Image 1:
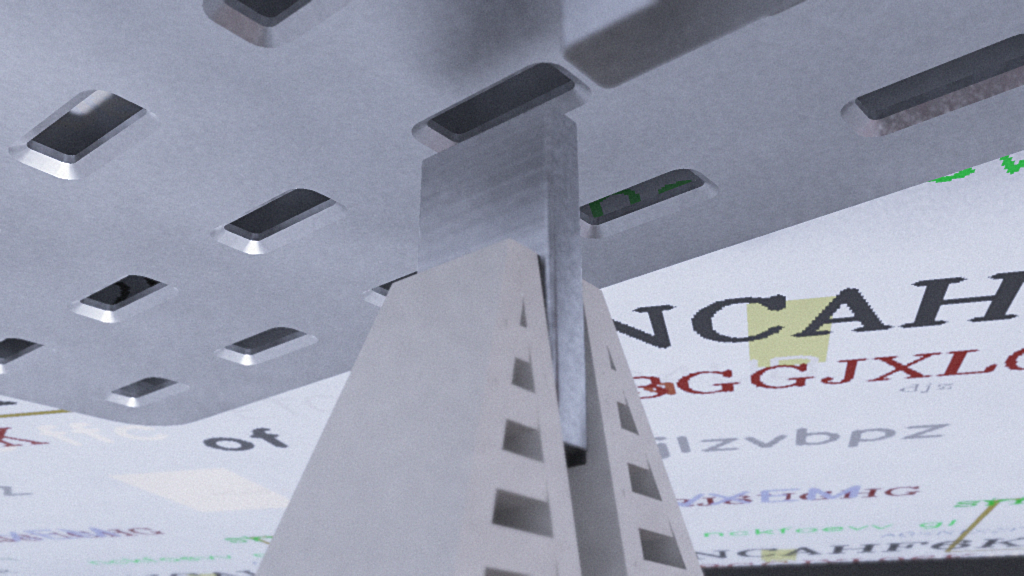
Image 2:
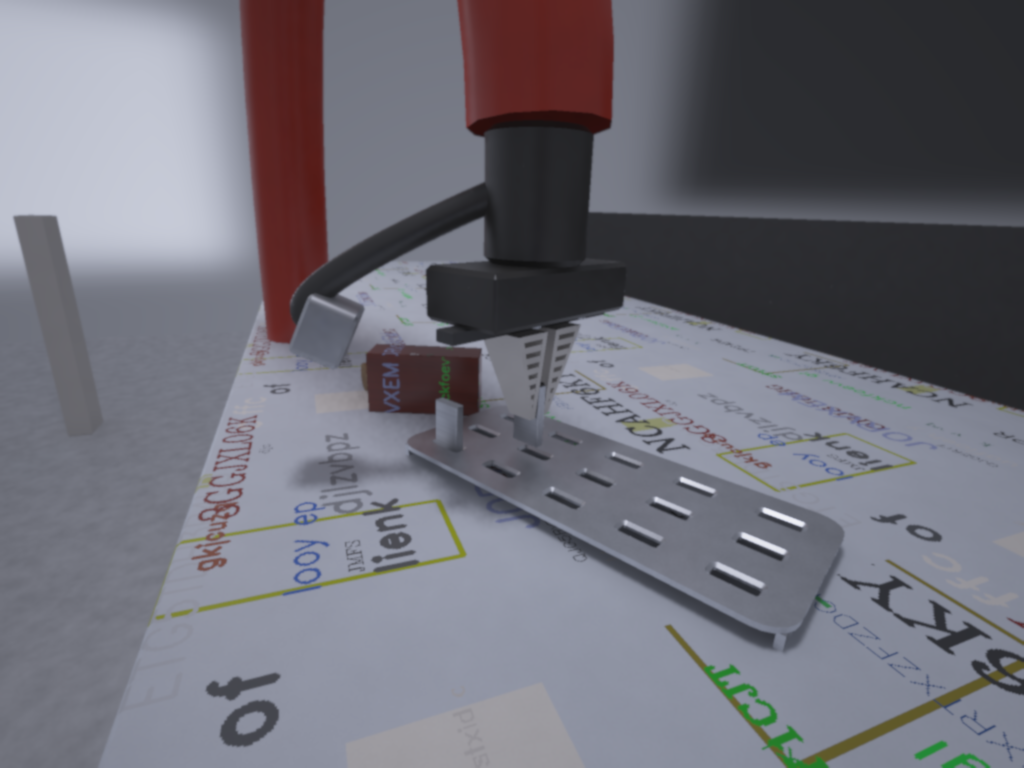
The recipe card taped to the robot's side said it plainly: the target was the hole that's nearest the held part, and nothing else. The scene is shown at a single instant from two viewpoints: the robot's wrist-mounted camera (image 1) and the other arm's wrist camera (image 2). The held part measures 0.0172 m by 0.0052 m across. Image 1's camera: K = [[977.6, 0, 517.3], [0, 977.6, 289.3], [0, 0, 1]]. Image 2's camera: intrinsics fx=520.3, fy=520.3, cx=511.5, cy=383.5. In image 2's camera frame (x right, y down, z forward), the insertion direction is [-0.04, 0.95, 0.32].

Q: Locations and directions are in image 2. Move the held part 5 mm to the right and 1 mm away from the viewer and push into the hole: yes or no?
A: Yes. It's already straight, so go ahead.
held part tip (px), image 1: [496, 143]
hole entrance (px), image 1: [498, 114]
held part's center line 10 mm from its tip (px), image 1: [496, 229]
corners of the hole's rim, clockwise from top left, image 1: [422, 132], [545, 69], [579, 95], [457, 153]
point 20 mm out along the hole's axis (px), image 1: [498, 279]
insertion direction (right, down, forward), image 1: [0.00, -0.91, 0.41]
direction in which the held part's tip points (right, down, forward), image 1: [0.00, -0.91, 0.41]
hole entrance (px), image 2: [535, 452]
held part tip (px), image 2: [527, 441]
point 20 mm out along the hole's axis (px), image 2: [537, 418]
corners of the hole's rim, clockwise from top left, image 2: [519, 448], [526, 445], [551, 456], [544, 459]
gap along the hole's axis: 7 mm
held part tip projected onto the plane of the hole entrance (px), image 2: [526, 452]
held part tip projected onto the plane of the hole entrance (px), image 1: [497, 89]
